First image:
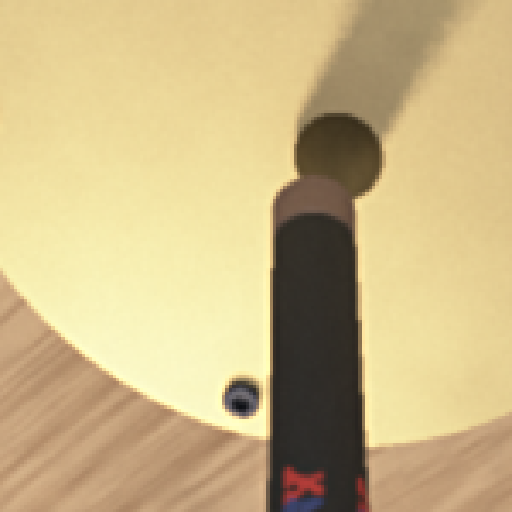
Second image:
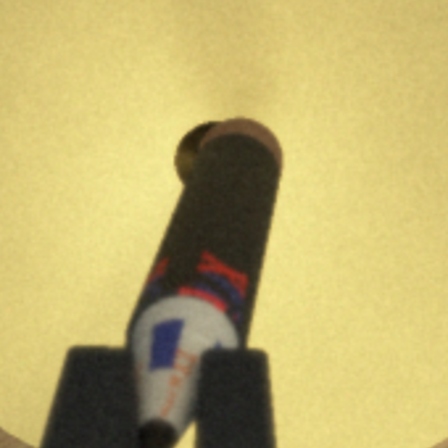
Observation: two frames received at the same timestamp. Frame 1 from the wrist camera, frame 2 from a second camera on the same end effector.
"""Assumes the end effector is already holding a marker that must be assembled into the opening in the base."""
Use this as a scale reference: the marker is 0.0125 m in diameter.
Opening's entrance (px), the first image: [338, 158]
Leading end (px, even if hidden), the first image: [313, 208]
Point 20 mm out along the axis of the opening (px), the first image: [330, 225]
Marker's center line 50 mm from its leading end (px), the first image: [317, 465]
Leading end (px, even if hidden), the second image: [241, 157]
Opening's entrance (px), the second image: [219, 162]
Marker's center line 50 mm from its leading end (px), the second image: [202, 286]
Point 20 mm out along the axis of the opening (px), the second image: [215, 227]
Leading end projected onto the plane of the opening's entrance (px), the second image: [241, 136]
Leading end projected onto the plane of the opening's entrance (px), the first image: [316, 186]

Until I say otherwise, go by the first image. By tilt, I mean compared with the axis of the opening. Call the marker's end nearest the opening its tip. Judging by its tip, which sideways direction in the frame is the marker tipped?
Left

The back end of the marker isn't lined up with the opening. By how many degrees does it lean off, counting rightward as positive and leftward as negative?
+6°

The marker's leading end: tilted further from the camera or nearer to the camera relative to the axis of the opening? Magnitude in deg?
Nearer, 9°

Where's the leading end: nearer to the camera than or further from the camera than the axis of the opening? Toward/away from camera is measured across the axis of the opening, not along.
Further
